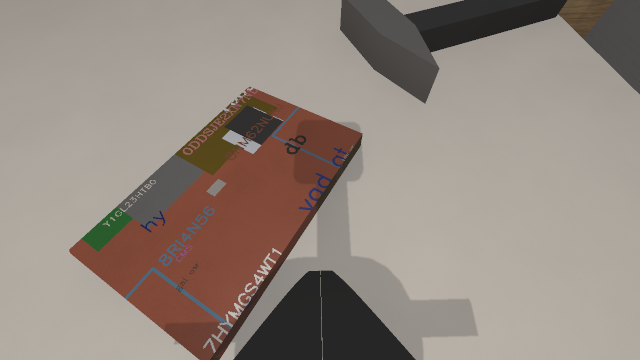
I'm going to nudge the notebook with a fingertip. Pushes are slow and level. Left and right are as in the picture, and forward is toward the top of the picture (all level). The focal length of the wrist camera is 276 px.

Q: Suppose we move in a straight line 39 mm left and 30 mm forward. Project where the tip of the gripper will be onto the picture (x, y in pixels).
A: (242, 213)

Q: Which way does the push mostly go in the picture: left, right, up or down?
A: left

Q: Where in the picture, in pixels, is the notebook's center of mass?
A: (237, 190)

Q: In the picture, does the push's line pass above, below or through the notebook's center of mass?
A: Below it

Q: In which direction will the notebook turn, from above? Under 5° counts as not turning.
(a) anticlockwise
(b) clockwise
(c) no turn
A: b
